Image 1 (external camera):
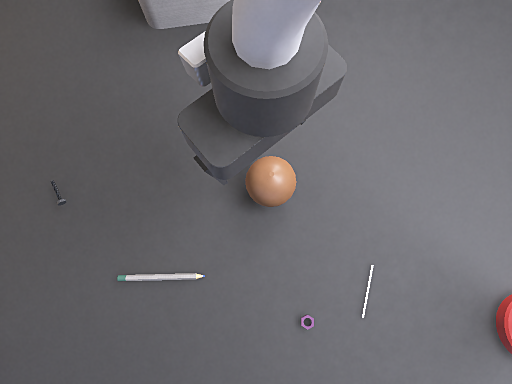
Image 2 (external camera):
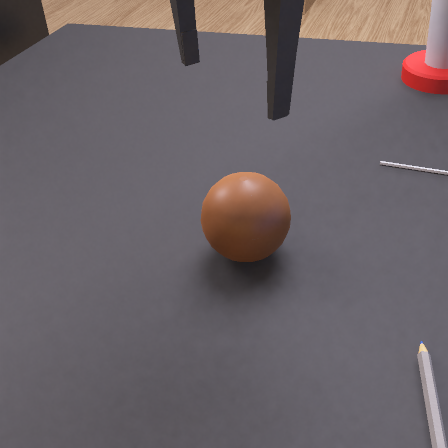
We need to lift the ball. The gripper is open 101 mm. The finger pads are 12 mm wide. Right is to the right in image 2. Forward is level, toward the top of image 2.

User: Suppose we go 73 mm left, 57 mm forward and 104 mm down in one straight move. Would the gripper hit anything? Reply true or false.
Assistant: false
